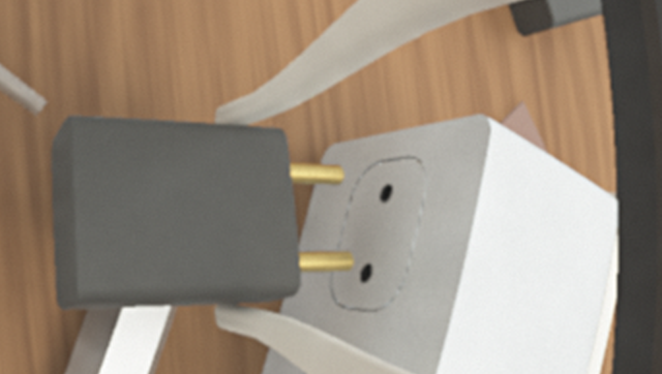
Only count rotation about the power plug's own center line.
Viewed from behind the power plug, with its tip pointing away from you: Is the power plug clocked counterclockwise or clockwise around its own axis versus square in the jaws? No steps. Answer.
Counterclockwise
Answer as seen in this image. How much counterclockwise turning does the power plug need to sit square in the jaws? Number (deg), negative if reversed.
-10.8
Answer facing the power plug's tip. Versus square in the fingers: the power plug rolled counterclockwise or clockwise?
Clockwise
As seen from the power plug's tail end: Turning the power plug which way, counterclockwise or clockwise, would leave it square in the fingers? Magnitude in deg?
Clockwise, 10.8 degrees
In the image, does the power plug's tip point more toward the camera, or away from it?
Away
